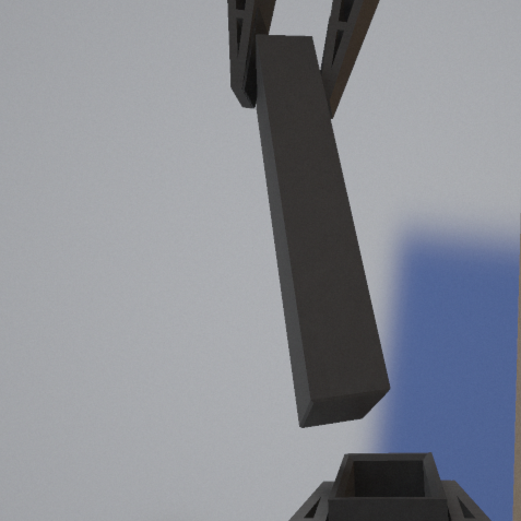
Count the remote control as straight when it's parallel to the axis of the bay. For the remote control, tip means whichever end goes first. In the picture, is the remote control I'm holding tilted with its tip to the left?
No
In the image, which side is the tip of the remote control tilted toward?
Right
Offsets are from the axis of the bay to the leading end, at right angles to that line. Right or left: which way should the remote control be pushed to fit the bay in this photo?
It should be pushed to the right.
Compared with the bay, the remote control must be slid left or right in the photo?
Right
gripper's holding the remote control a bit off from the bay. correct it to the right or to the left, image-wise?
to the right
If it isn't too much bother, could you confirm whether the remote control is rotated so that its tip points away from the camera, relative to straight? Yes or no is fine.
No
